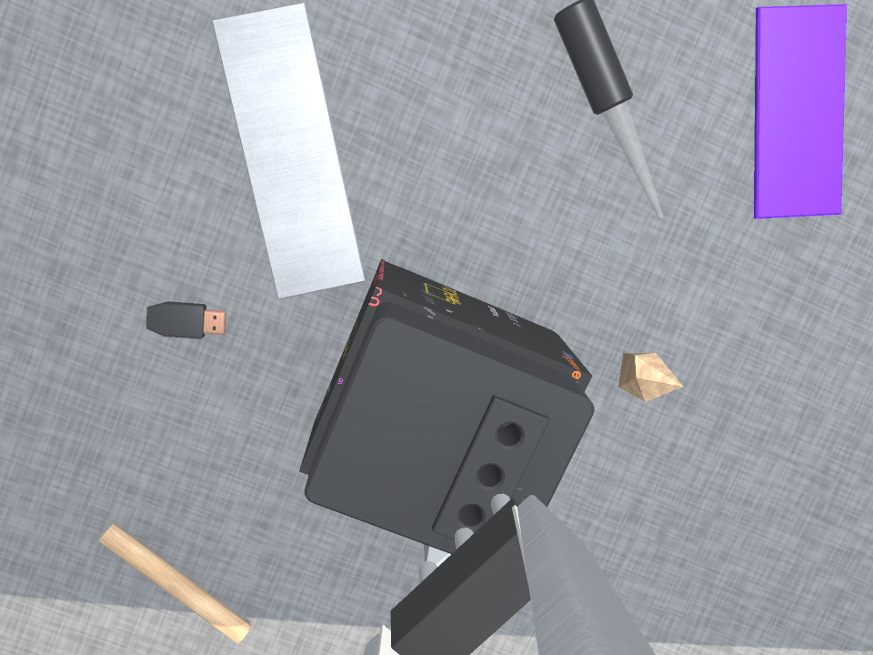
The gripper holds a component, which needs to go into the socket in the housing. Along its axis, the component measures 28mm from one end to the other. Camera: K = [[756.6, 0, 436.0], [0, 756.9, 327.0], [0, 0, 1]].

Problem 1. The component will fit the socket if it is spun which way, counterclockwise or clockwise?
counterclockwise

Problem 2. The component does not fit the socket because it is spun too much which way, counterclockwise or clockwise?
clockwise

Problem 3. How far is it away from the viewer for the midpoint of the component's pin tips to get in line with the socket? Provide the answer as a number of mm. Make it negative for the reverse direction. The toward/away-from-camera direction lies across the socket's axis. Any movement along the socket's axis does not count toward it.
-6.0

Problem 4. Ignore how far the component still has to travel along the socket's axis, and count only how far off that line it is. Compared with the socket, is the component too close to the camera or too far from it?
Too far

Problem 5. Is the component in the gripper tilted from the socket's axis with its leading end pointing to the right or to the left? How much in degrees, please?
left, 1.5 degrees

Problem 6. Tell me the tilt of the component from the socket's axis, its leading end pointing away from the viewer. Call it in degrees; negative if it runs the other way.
-2.0

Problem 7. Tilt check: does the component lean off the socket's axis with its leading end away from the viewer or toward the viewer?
toward

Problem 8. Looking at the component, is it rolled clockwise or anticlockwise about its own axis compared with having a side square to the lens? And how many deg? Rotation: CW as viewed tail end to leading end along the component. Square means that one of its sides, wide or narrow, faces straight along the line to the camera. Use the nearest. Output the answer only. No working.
anticlockwise, 34.1 degrees

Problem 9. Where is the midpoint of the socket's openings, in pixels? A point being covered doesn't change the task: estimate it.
(490, 476)

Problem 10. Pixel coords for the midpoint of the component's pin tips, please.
(464, 536)

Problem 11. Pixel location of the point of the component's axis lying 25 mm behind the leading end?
(477, 601)

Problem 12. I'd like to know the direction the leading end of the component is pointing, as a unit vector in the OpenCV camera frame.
[-0.07, -0.26, 0.96]

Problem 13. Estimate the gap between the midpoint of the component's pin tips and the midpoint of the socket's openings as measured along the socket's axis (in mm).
16.3 mm

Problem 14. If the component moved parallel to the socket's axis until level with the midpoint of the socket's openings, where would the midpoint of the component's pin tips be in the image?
(459, 505)

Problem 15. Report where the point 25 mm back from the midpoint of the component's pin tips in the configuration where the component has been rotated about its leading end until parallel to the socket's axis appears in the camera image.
(473, 598)
